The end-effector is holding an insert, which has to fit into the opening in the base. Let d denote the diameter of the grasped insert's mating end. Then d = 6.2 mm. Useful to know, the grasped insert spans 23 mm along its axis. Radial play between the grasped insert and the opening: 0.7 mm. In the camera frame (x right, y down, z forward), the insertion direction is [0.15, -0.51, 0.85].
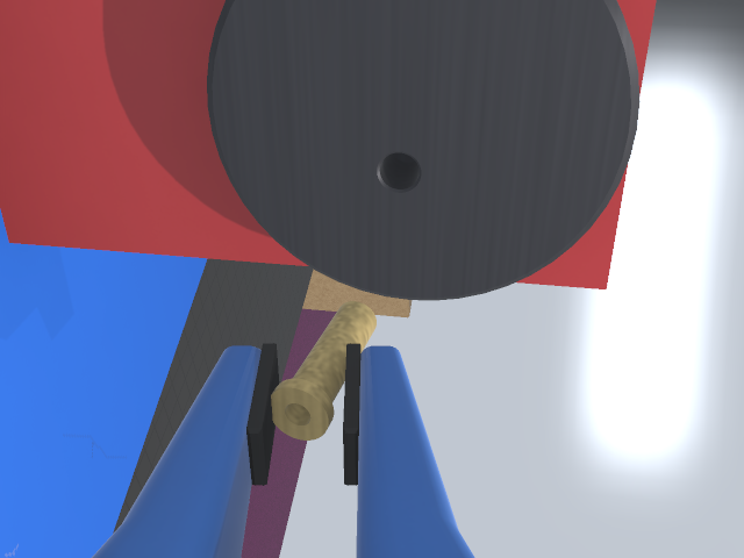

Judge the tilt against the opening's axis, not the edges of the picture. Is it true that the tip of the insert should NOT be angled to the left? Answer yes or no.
no
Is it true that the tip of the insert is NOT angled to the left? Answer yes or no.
yes
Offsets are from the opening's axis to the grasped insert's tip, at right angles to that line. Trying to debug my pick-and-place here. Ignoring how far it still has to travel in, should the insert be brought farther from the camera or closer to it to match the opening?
Closer
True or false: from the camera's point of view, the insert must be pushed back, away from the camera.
False
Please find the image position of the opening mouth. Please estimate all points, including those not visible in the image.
(399, 172)
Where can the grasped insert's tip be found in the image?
(357, 319)
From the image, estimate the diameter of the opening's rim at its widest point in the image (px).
40 px
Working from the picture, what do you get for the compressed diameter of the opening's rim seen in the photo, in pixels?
36 px
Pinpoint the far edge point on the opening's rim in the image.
(393, 189)
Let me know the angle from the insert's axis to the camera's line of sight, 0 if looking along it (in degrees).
38.5 degrees
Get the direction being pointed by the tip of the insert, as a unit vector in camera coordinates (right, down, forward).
[0.31, -0.49, 0.81]
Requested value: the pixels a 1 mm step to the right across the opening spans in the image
5.2
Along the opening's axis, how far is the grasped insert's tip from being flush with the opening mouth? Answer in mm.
45 mm
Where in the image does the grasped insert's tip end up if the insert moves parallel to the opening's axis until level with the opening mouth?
(395, 191)
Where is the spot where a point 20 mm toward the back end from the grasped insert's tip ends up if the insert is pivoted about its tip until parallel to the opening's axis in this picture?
(331, 404)
